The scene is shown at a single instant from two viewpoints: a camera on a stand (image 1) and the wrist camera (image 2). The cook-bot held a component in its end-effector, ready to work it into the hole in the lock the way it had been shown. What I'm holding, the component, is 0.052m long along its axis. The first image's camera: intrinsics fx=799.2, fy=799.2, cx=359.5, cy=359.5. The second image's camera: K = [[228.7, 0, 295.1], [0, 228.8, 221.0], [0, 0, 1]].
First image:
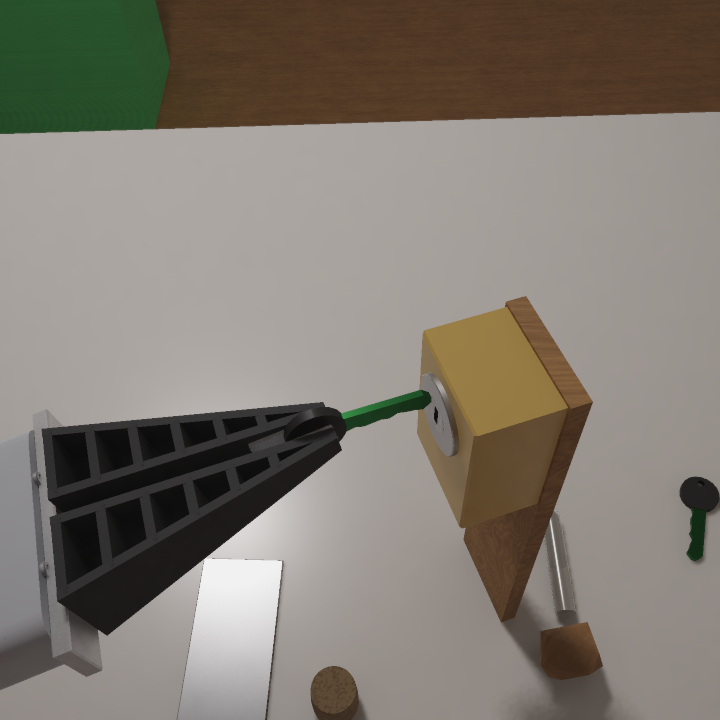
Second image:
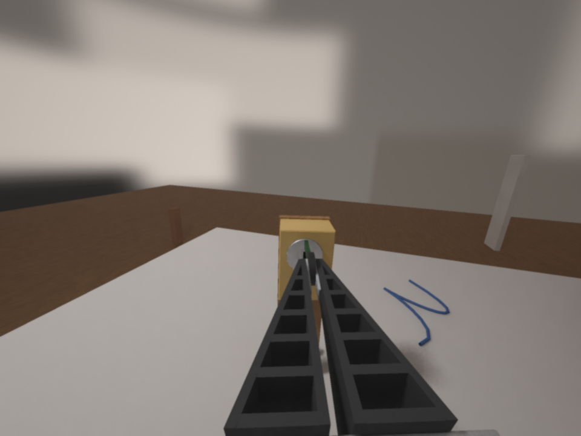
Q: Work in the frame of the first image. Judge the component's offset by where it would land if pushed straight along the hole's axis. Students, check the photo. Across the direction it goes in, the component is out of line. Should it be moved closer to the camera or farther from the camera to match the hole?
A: Farther
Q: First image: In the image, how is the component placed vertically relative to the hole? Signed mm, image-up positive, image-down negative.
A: +6.7 mm
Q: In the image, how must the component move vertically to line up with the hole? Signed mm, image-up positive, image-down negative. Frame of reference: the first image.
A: -6.7 mm
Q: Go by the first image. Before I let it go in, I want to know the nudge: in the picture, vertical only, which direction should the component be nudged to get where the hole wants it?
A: Down
